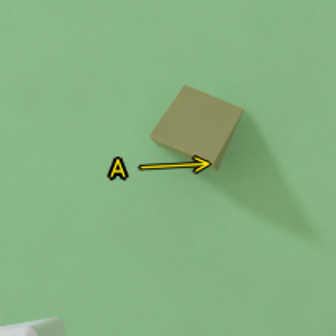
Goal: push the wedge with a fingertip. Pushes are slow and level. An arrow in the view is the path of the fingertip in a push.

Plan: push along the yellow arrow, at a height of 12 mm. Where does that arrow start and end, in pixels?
From [140, 167] to [208, 163]

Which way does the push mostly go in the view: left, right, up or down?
right

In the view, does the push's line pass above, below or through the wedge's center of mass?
Below it

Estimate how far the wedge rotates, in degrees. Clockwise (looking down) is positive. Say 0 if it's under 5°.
-18
